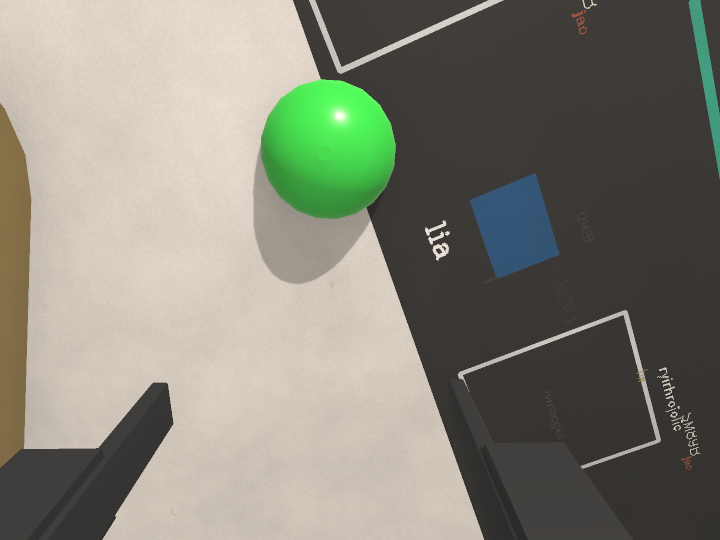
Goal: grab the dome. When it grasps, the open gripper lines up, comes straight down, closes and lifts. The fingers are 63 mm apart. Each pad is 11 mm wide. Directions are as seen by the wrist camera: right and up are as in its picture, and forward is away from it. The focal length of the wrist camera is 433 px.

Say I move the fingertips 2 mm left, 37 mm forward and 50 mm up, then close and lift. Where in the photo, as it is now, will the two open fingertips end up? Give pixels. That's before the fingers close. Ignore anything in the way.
[216, 206] and [417, 206]

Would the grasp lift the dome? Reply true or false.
false

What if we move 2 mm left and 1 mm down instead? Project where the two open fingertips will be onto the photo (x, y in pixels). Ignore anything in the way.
[162, 407] and [437, 404]

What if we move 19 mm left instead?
[89, 402] and [365, 399]

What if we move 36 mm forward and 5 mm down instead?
[221, 382] and [423, 380]

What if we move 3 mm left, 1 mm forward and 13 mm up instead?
[160, 345] and [434, 342]
